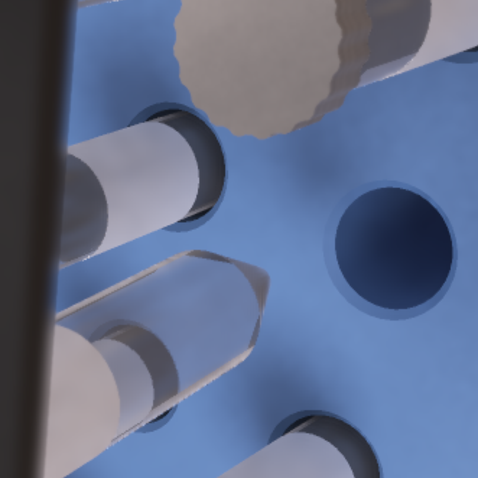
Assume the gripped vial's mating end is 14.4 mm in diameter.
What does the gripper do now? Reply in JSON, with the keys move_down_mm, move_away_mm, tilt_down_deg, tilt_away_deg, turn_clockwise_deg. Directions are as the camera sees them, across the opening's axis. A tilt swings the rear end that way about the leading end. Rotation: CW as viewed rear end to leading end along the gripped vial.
{"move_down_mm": 4.1, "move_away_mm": -3.2, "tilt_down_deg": -2, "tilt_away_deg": 3, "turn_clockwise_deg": 0}

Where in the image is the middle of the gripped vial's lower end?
x=257, y=280

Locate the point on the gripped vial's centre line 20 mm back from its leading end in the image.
x=169, y=330

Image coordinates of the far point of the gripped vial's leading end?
x=245, y=286

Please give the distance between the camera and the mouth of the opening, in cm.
19.4 cm

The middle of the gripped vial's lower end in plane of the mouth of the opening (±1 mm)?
no

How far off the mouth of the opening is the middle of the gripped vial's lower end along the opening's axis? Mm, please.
23.8 mm

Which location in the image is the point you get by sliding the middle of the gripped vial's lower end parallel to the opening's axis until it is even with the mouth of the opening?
x=353, y=233

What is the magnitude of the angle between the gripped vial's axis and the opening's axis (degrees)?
3

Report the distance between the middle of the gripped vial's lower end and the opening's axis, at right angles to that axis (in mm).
5.2
